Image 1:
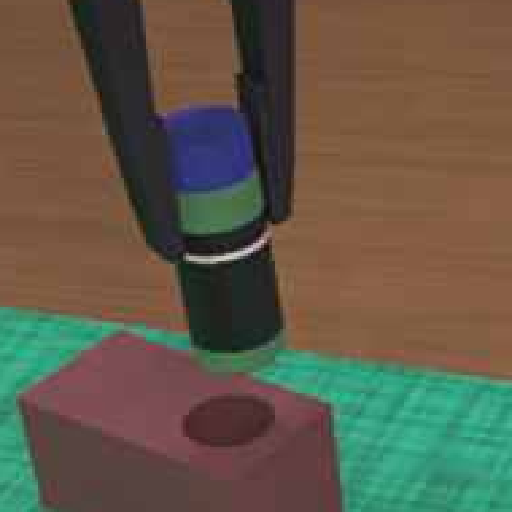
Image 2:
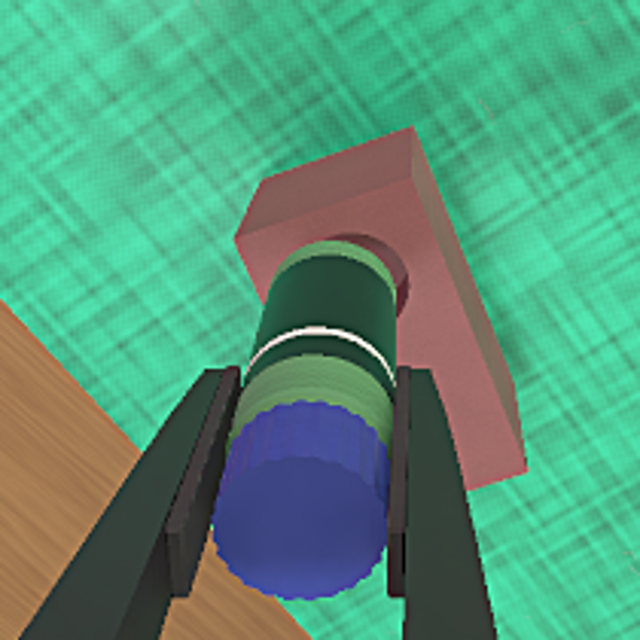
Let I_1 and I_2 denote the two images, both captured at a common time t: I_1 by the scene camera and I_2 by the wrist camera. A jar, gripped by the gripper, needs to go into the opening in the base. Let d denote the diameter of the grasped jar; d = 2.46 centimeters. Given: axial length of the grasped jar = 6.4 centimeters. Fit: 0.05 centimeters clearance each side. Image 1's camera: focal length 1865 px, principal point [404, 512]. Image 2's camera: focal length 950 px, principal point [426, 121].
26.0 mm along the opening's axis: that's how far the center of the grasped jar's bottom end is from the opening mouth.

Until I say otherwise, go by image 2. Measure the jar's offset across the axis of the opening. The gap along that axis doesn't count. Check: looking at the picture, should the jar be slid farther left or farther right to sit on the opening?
Farther right
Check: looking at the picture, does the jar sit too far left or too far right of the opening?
Too far left
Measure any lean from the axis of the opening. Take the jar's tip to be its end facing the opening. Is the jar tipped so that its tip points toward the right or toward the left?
Its tip points toward the left.
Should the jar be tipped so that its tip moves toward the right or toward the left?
Its tip should move toward the right.
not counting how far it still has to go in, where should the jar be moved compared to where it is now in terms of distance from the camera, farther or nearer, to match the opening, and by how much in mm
farther, 10.7 mm
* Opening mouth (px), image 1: [228, 420]
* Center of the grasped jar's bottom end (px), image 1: [241, 353]
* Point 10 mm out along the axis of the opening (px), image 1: [223, 389]
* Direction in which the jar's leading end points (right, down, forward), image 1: [0.11, 0.80, 0.59]
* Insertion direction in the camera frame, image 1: [0.07, 0.80, 0.60]
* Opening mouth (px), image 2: [352, 285]
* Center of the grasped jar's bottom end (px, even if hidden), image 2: [333, 293]
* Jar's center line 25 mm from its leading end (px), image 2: [323, 364]
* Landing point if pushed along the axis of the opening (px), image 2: [344, 239]
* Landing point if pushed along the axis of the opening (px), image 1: [253, 436]
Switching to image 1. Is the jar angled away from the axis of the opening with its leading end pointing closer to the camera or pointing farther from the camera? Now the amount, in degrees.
1° closer
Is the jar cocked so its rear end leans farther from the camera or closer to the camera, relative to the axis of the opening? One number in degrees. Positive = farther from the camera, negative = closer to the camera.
1
